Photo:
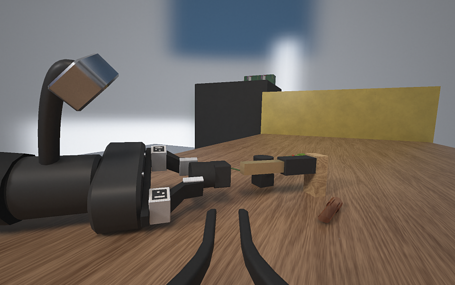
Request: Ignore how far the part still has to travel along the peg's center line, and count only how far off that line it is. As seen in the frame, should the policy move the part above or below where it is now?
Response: Above
